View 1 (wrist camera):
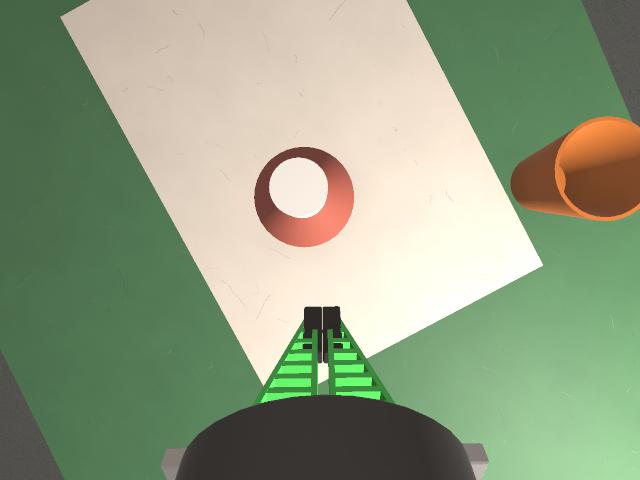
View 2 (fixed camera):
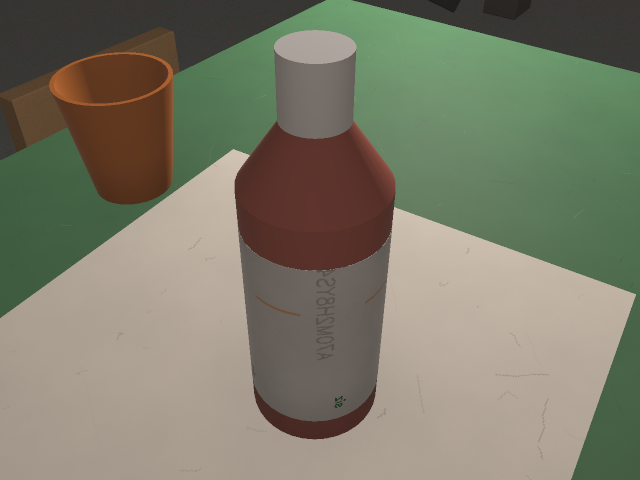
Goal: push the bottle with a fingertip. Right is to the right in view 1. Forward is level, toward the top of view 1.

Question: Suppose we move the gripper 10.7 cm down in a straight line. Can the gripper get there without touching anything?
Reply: Yes.
